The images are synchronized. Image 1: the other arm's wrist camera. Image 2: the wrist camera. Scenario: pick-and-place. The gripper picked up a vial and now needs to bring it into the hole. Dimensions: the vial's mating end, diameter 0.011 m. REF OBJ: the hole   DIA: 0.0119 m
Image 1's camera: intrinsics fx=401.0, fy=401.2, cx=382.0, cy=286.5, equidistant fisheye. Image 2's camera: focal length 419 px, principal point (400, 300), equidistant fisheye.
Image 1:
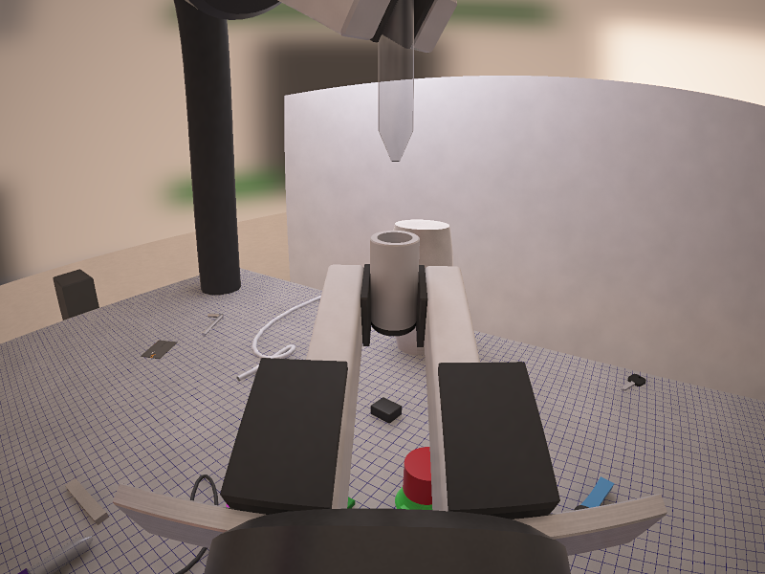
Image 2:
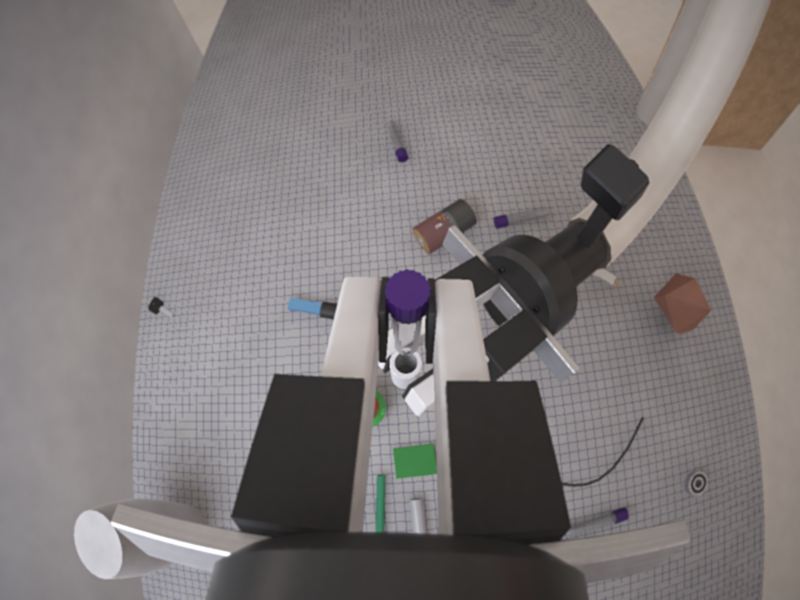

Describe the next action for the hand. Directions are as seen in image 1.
It's lined up and straight, so guide it straight in.
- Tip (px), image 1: (395, 161)
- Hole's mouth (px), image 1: (394, 237)
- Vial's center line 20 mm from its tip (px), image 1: (395, 98)
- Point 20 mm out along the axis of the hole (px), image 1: (395, 178)
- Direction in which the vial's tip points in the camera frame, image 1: [0.00, 0.91, 0.42]
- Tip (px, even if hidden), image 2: (406, 349)
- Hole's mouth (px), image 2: (405, 362)
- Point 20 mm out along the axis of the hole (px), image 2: (406, 352)
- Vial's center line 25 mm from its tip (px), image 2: (406, 332)
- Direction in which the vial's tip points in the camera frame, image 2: [0.01, 0.38, 0.93]
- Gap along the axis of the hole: 25.5 mm
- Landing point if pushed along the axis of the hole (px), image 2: (405, 362)
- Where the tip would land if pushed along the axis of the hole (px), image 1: (394, 237)
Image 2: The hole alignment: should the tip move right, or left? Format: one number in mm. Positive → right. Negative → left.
0.0
